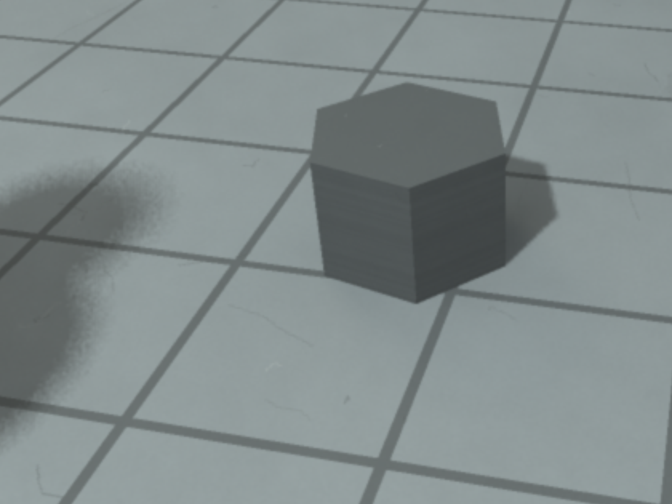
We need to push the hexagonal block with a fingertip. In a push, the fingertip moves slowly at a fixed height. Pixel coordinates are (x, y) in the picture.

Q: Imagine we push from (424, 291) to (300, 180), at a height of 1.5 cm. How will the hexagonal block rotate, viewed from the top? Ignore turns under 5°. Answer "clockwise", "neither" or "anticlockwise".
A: clockwise
